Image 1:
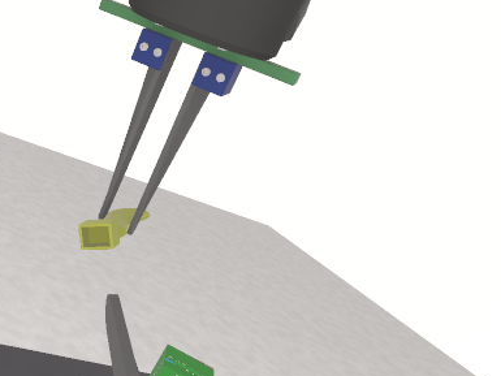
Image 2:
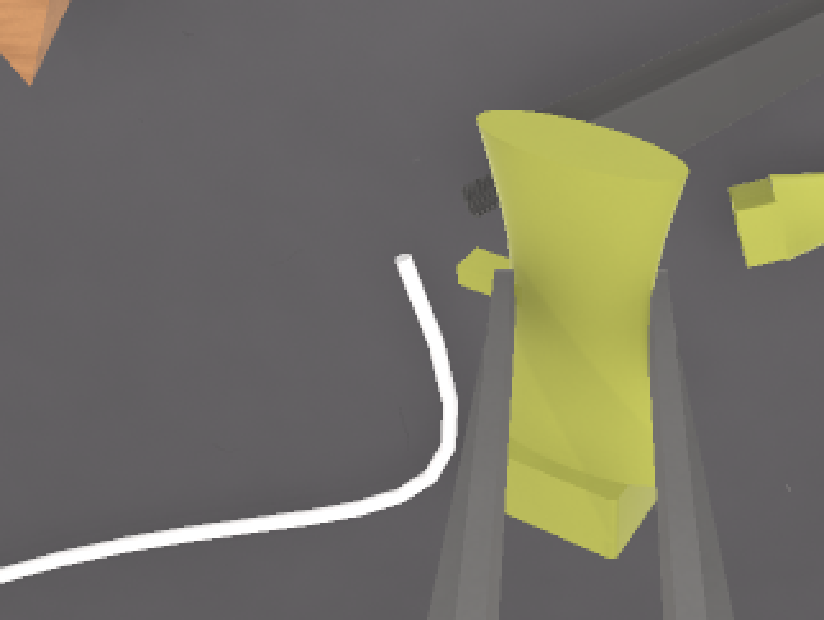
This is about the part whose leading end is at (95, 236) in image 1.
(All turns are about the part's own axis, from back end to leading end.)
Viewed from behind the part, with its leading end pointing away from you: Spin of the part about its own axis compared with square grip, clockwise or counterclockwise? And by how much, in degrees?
clockwise, 29.4 degrees
